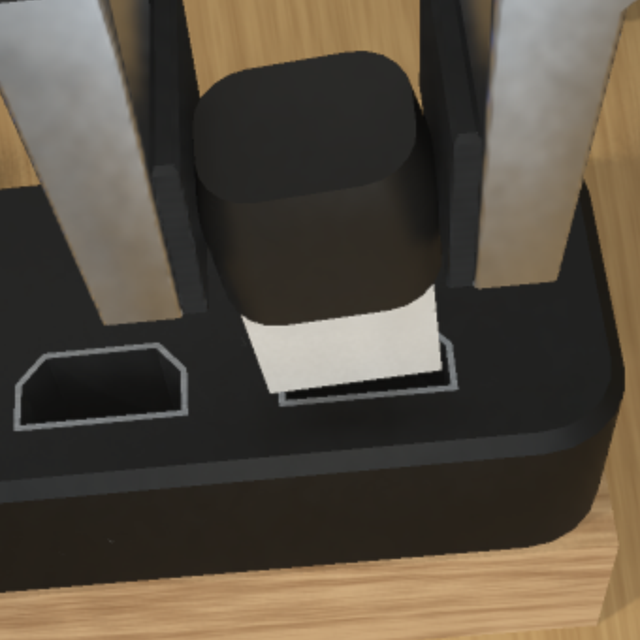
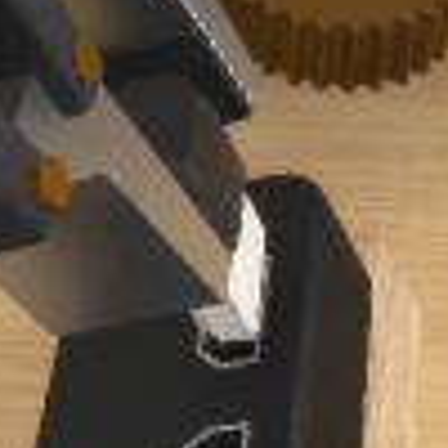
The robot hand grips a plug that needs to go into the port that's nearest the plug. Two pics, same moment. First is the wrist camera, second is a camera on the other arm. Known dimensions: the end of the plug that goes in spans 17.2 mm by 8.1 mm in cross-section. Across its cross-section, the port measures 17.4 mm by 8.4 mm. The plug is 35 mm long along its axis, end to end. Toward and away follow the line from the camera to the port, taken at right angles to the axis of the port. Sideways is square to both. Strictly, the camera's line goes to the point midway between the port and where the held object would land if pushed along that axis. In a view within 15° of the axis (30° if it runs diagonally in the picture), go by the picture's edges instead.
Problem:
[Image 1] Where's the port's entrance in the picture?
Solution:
[364, 360]
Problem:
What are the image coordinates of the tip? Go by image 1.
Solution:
[352, 346]
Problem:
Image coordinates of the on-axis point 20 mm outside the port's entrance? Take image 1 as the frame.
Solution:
[358, 234]
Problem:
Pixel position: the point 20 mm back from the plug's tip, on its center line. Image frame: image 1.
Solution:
[327, 235]
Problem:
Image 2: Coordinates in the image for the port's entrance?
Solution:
[233, 312]
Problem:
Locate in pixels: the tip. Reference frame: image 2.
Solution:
[232, 287]
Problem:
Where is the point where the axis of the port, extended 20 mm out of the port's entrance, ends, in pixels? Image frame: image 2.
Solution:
[172, 226]
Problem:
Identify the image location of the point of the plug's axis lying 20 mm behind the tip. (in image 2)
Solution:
[185, 203]
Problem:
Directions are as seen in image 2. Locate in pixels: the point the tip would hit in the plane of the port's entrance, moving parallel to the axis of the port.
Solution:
[252, 316]
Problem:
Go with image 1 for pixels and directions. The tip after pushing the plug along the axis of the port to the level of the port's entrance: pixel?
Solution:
[354, 386]
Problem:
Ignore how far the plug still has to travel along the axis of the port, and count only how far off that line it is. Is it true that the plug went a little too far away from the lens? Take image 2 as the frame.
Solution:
No
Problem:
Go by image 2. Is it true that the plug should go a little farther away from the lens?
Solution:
Yes
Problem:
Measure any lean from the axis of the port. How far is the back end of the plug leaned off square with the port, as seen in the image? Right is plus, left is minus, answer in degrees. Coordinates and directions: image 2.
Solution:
3°
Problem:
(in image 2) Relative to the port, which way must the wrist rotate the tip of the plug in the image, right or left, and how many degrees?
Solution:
Right, 3 degrees
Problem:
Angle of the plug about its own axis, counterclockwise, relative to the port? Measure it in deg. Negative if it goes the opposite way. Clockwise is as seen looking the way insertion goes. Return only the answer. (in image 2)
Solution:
0
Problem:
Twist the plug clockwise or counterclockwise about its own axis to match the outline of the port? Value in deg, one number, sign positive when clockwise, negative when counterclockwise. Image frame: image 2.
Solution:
0
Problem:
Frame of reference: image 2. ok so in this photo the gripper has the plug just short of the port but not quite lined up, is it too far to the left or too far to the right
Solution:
too far to the right
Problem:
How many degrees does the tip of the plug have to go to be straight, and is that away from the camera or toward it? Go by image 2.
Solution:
8°, toward the camera
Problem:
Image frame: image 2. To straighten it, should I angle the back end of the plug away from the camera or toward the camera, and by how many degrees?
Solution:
Away from the camera, 8 degrees
